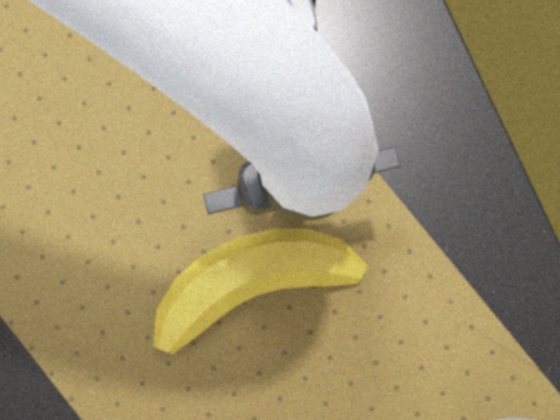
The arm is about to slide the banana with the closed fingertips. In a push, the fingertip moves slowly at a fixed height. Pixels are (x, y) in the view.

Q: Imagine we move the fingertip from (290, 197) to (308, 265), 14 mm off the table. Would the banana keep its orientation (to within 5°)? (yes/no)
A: no
